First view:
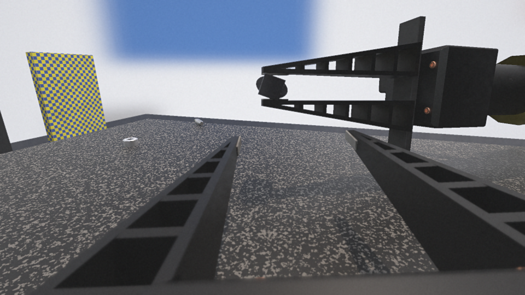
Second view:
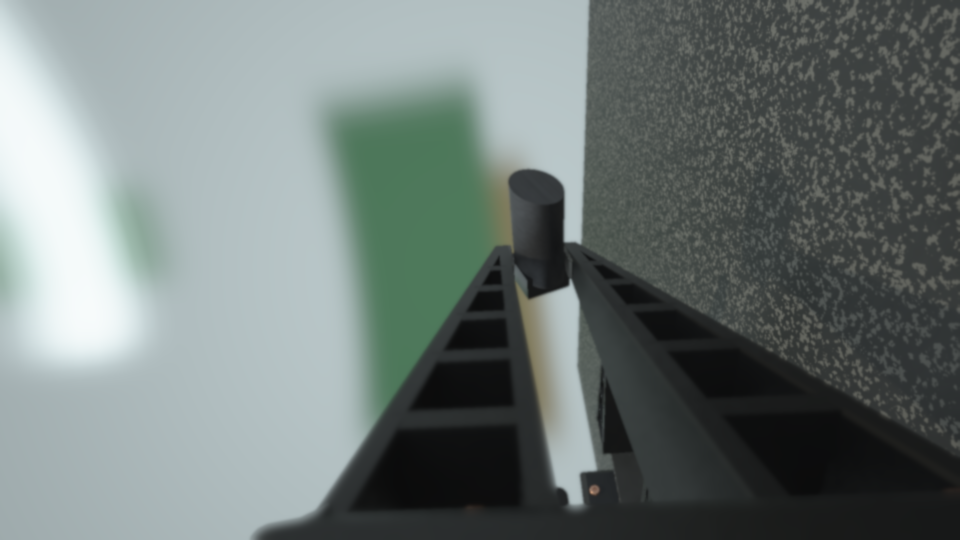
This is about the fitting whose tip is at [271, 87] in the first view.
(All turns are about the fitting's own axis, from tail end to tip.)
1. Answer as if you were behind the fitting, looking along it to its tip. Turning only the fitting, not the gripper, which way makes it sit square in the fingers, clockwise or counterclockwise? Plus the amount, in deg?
clockwise, 19.1°

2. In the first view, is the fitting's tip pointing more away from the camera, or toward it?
toward

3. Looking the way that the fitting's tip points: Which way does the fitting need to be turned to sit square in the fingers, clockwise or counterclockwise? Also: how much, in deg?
clockwise, 19.1°
